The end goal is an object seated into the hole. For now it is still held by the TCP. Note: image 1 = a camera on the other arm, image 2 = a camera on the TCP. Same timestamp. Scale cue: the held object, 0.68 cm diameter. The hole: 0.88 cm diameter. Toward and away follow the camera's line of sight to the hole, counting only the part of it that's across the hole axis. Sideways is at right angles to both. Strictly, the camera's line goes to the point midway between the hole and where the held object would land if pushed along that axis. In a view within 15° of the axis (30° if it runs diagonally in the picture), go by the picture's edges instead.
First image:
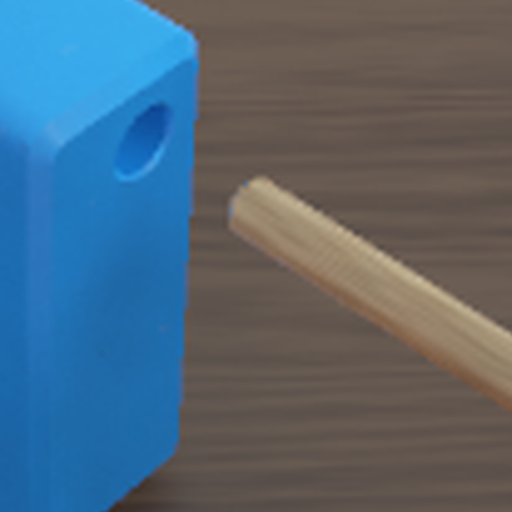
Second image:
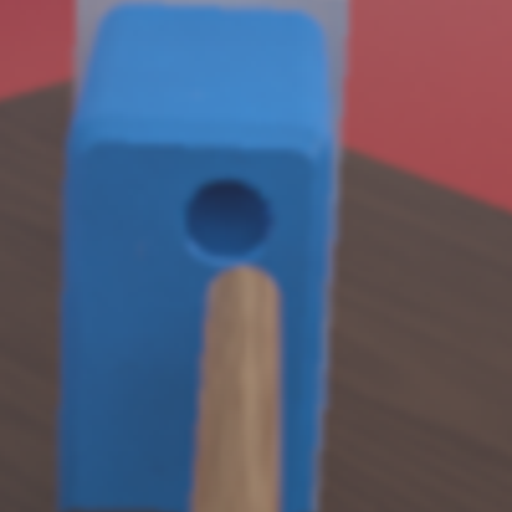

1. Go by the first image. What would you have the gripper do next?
Move the object 2.5 mm closer to the camera. Then slide it straight in.
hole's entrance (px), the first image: (145, 142)
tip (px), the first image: (241, 200)
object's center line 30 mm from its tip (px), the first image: (457, 338)
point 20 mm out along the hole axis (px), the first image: (281, 229)
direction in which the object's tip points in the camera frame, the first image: [-0.76, -0.43, 0.49]
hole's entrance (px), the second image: (227, 222)
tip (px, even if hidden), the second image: (243, 294)
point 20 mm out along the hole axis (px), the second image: (222, 310)
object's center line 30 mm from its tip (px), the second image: (237, 453)
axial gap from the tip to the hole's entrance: 12.9 mm
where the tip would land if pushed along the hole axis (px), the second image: (245, 238)
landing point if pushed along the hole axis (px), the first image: (155, 145)
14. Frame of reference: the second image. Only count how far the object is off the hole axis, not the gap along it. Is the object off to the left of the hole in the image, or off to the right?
It's off to the right.
